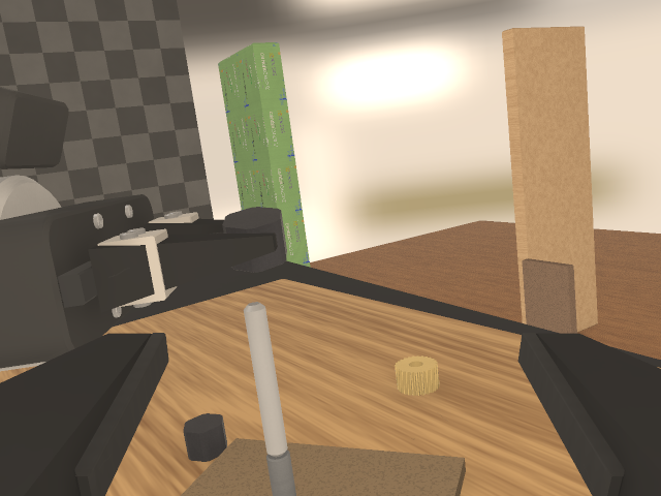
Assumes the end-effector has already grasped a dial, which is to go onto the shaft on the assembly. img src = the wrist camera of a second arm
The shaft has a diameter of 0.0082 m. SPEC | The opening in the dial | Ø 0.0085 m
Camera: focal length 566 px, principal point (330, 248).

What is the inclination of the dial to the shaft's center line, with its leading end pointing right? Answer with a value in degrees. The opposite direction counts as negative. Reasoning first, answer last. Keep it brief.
Leading end at (259, 259)
10 mm back along its center line: (255, 234)
If it were straight, that would be at (255, 232)
The difference has a component of 0.3 px left
At about 2.75 px/mm, that's 0.3 / 2.75 = 0.1 mm
Its tail end leans asin(0.1 / 10) = 1° that way, so its leading end points right
Final answer: 1

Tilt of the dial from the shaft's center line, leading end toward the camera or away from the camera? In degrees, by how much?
Away, 13 degrees

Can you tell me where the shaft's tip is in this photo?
(253, 303)

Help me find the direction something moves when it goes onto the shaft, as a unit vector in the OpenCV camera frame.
[0.13, 0.97, 0.18]

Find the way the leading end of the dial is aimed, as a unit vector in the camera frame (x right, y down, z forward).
[0.10, 0.91, 0.40]

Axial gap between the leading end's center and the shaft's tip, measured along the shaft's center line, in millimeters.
15.9 mm

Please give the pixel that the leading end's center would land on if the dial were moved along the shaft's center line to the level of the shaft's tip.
(265, 300)

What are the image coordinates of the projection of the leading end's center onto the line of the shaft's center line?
(247, 262)
